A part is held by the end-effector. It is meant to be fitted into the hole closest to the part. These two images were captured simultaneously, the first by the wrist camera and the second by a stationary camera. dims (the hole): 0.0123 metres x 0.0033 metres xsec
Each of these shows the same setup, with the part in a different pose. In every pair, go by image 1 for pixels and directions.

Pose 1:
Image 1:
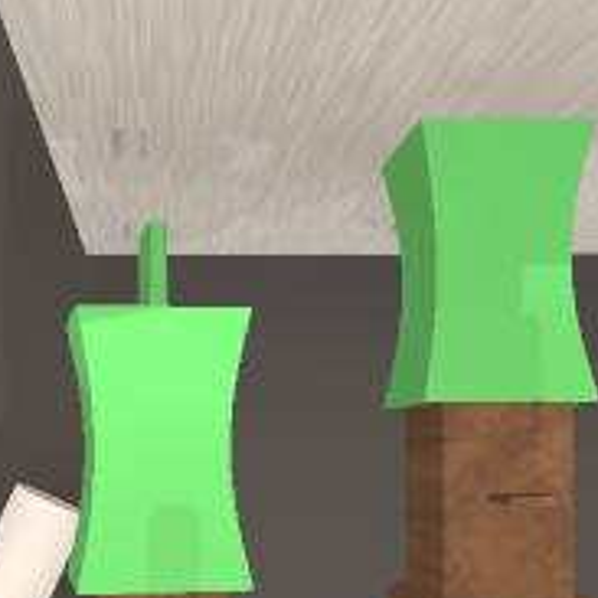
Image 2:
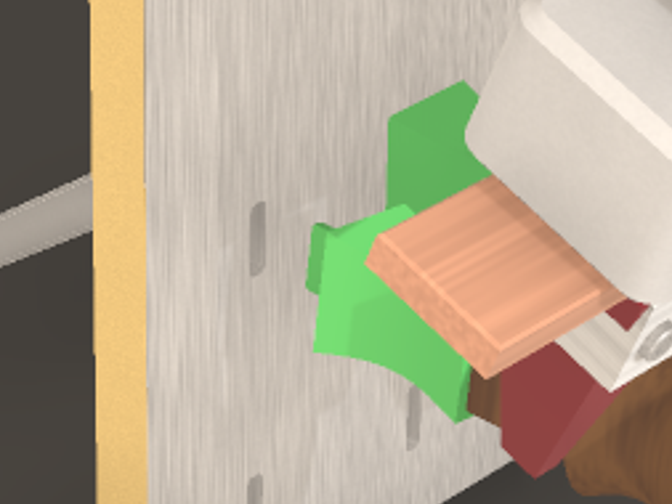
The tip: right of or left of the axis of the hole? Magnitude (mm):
Right, 2.3 mm

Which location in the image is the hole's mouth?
(129,144)

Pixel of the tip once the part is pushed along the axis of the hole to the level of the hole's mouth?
(151,144)

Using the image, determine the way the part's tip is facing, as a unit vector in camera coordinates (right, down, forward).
[-0.01, -1.00, 0.02]

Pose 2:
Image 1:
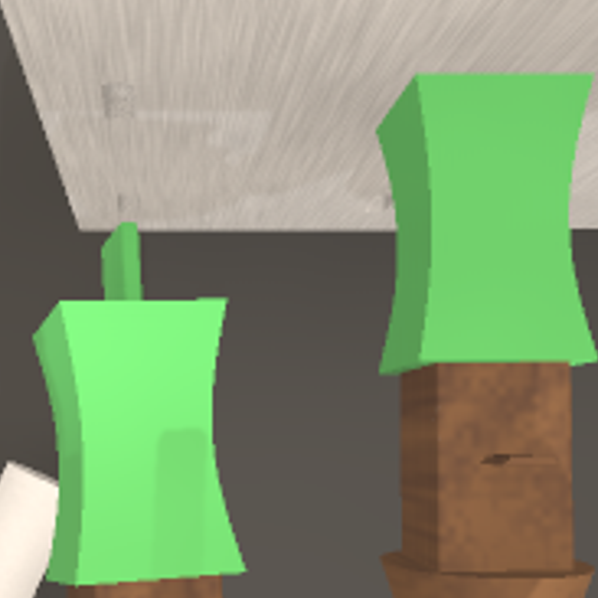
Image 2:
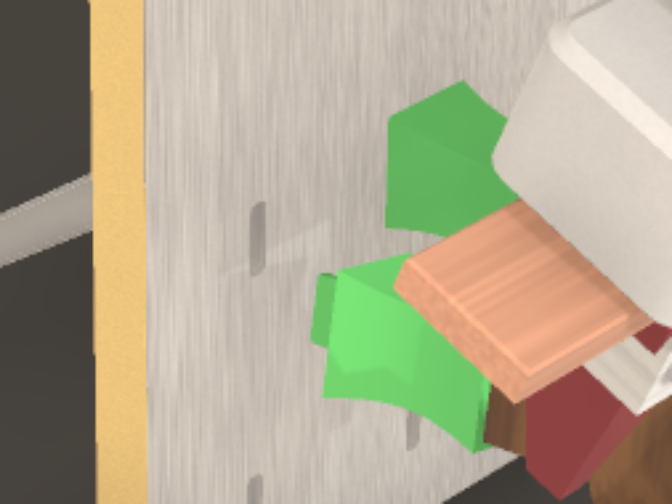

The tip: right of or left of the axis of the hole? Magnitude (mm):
Left, 0.1 mm

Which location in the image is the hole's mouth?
(119,103)

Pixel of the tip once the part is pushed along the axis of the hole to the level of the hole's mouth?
(118,120)

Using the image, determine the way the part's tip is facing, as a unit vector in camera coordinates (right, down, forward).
[-0.07, -0.99, 0.10]
